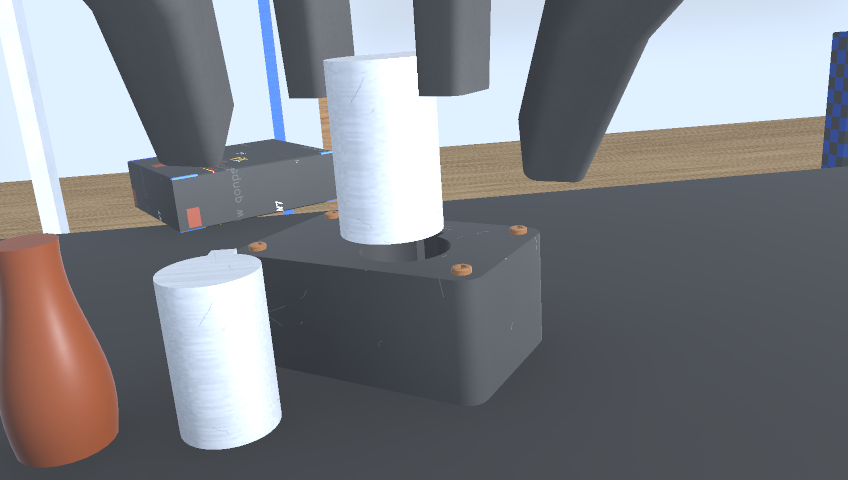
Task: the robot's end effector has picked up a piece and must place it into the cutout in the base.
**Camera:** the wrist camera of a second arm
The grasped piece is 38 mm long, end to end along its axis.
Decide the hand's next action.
Move the piece 3 mm right and 23 mm to the far side. Then slide it straight in.
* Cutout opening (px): (405, 247)
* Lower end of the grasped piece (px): (392, 229)
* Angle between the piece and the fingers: 0.7 deg
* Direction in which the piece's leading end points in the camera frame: [0.06, 0.95, 0.29]
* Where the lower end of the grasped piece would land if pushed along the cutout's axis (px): (396, 277)
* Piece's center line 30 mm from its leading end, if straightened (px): (381, 93)
